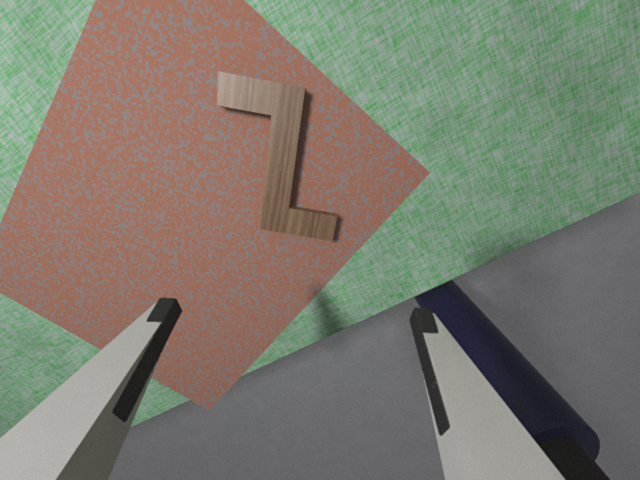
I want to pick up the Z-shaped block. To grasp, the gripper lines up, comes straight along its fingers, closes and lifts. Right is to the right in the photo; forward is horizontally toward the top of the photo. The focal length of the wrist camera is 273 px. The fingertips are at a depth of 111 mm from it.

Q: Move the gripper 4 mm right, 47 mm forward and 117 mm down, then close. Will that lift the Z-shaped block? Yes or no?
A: Yes
